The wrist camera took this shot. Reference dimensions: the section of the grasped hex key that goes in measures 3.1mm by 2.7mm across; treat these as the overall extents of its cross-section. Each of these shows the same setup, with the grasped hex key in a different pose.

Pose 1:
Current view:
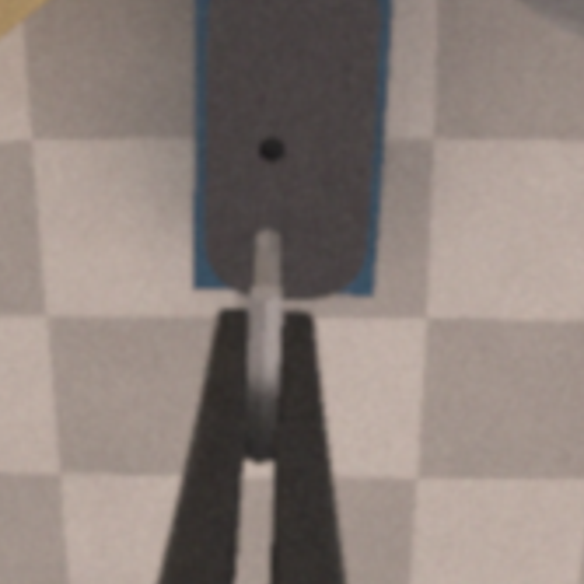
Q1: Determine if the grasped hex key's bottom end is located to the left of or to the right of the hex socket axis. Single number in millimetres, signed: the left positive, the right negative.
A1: 0.0

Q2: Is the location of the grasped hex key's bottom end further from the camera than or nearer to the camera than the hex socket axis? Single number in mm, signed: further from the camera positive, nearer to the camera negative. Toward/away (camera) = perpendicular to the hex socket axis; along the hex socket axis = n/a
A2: 0.0
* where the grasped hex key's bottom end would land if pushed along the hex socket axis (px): [271, 149]
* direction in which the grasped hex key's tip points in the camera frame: [0.13, -0.51, 0.85]

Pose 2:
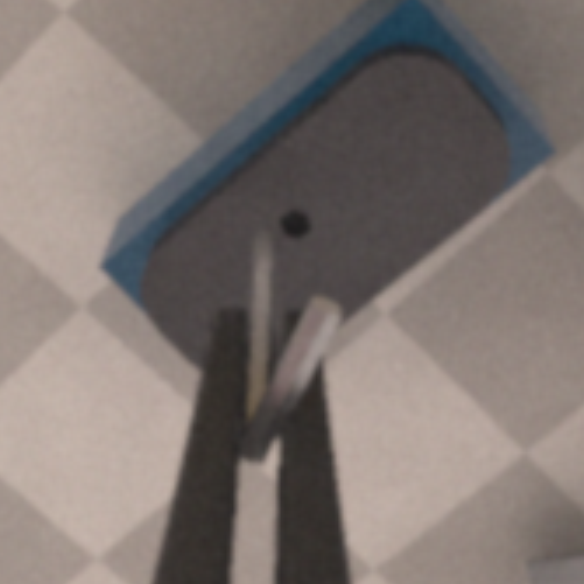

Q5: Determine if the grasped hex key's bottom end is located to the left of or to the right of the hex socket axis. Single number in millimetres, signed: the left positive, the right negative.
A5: 3.2

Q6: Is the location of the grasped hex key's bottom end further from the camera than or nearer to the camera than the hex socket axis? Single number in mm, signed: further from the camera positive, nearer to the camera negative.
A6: 0.3
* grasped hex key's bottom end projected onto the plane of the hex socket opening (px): [268, 222]
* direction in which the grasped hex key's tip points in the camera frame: [0.13, -0.51, 0.85]

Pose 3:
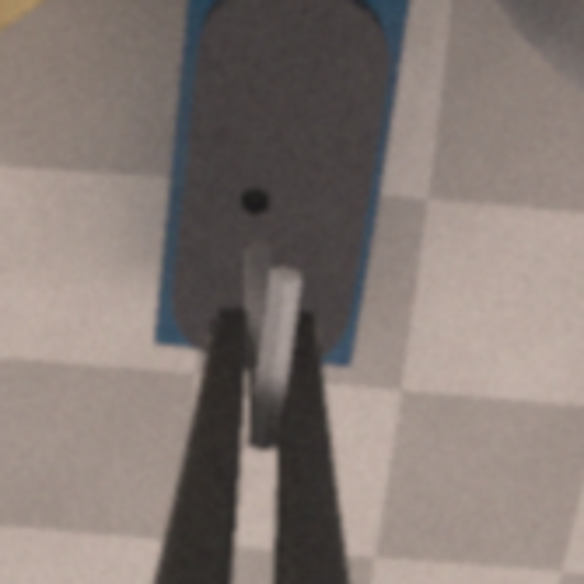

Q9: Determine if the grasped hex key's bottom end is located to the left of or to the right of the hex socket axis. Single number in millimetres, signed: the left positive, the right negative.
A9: -0.6

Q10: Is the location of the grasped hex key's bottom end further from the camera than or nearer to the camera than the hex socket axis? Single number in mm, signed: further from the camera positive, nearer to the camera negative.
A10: 2.9
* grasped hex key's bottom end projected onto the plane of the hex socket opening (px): [259, 223]
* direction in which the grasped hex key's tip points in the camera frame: [0.10, -0.46, 0.88]

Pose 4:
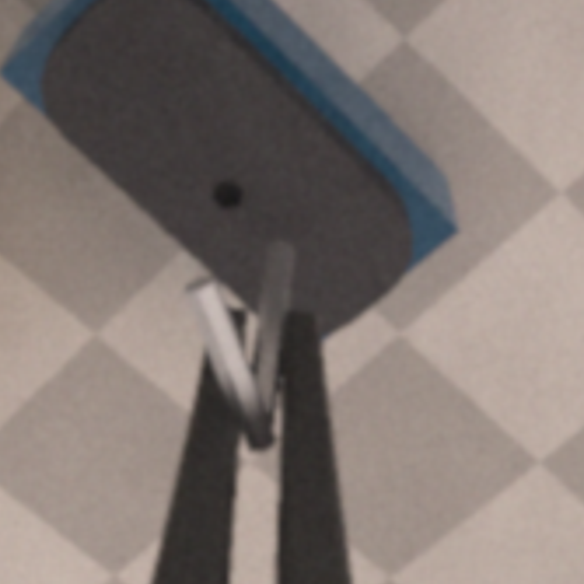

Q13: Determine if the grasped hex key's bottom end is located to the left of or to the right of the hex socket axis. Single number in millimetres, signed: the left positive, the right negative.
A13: -6.5

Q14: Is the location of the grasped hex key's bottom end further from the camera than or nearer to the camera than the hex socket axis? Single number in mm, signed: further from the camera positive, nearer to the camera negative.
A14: 5.2
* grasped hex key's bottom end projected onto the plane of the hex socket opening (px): [281, 239]
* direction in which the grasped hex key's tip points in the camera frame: [0.17, -0.46, 0.87]

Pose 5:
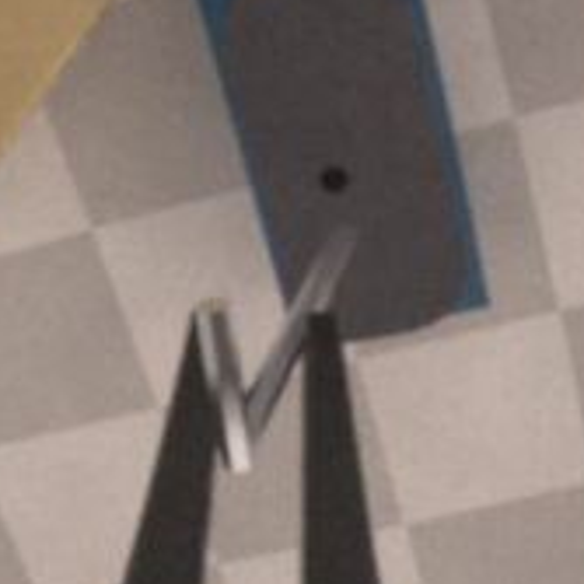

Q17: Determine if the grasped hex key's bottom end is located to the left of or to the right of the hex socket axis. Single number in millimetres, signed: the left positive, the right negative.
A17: -0.8

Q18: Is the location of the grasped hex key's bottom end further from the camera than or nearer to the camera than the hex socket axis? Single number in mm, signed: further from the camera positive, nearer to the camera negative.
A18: 3.2
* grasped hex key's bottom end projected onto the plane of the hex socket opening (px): [341, 203]
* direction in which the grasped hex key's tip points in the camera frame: [0.37, -0.54, 0.76]

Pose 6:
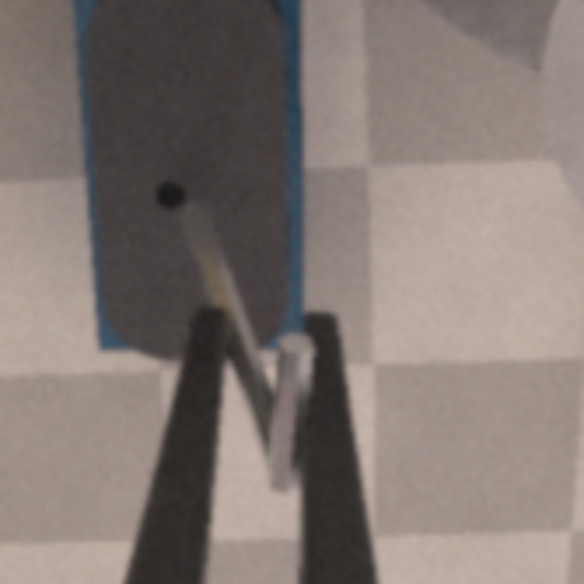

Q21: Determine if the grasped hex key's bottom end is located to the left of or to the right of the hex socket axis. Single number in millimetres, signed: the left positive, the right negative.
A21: -2.8

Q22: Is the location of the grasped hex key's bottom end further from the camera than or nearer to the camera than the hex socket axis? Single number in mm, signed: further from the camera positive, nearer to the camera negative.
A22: 0.2
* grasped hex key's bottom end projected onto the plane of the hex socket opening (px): [194, 200]
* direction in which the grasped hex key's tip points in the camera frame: [-0.14, -0.65, 0.75]

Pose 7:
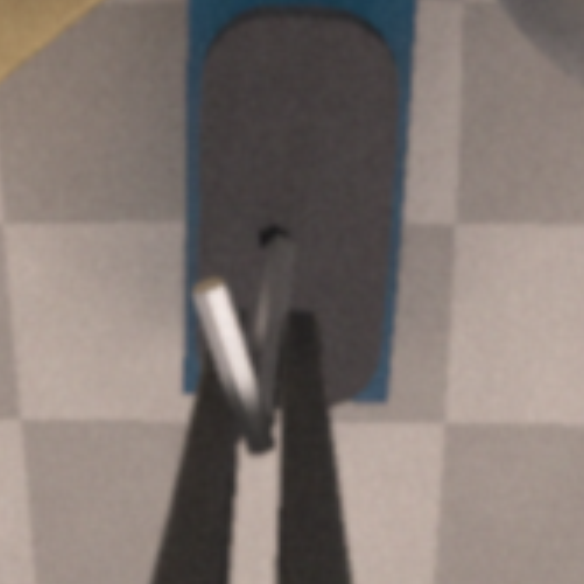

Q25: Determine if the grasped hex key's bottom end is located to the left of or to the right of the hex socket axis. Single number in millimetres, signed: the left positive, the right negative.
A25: -0.9

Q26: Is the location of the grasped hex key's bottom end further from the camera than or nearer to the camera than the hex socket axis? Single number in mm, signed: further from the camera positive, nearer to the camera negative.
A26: 0.9
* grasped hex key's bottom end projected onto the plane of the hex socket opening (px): [281, 246]
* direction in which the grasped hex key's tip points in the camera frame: [0.17, -0.48, 0.86]

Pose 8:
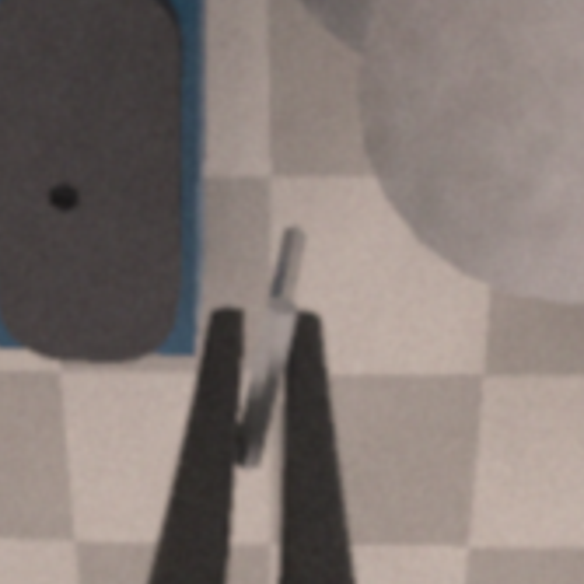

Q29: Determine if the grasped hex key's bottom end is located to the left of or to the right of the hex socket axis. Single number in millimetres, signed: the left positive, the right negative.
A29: -27.0
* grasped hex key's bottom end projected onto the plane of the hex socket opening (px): [294, 226]
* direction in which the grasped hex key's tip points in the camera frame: [0.21, -0.53, 0.82]
